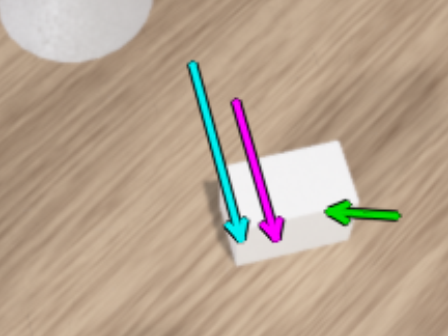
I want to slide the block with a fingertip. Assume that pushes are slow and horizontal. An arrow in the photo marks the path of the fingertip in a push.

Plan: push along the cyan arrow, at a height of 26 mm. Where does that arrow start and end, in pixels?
From (192, 64) to (240, 238)

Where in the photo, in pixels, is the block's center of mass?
(286, 204)

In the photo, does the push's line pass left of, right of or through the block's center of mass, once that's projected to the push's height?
Left of it

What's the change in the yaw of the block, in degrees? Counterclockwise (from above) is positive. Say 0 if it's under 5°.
60
